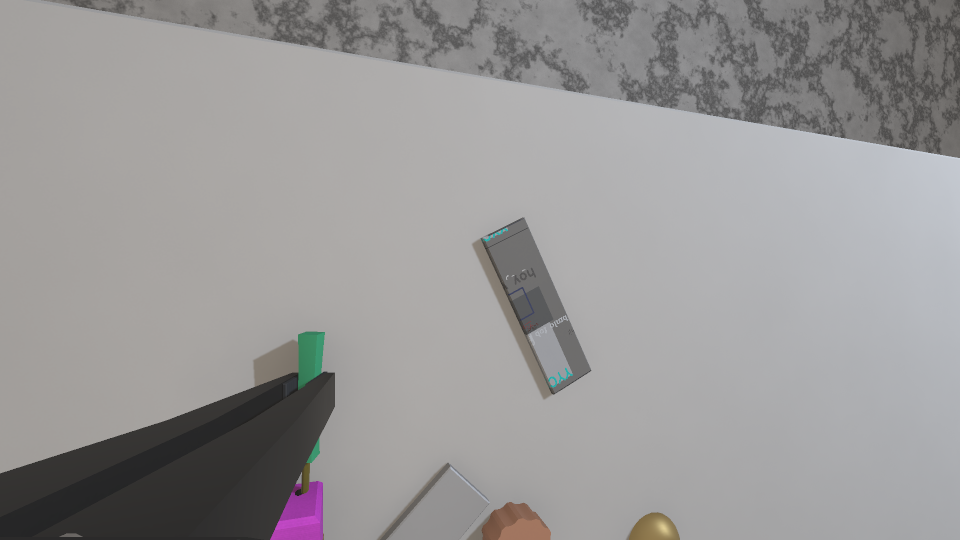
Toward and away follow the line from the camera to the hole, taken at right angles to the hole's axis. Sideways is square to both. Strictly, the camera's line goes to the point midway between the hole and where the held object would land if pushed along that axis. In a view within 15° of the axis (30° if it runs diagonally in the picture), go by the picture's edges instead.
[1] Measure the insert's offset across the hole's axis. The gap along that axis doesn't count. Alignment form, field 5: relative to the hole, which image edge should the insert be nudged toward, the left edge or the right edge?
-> Left edge
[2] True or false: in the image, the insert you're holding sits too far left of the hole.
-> False
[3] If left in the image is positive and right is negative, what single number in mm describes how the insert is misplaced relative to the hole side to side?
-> -2.1 mm
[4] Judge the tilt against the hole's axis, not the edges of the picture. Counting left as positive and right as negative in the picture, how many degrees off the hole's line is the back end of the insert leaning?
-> -2°
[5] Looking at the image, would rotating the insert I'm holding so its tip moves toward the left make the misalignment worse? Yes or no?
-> Yes
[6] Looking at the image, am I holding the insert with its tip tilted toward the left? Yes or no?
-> Yes
